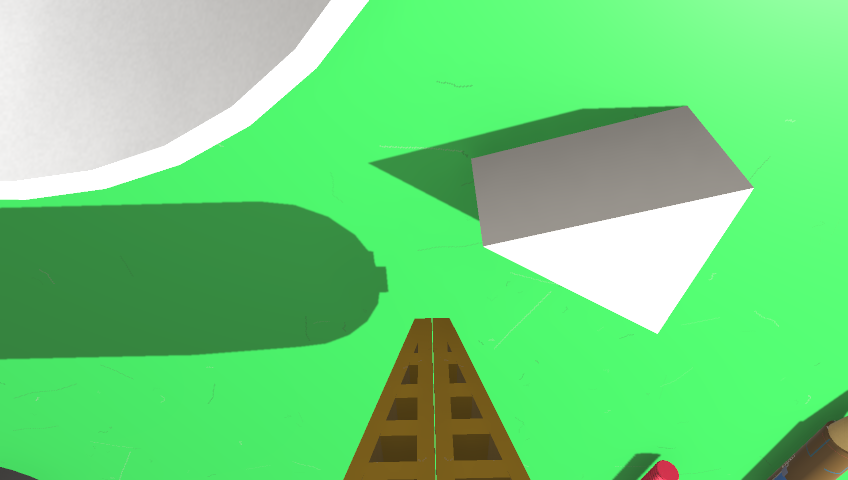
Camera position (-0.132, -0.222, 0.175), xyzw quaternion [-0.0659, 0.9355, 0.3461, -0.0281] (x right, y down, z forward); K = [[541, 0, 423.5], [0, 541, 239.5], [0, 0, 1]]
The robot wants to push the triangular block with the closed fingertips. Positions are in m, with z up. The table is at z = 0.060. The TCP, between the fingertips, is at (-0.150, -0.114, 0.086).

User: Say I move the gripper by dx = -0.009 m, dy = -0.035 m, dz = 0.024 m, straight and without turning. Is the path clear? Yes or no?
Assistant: Yes

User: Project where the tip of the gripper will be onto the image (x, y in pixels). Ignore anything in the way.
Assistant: (511, 326)

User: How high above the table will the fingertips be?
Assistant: 0.051 m
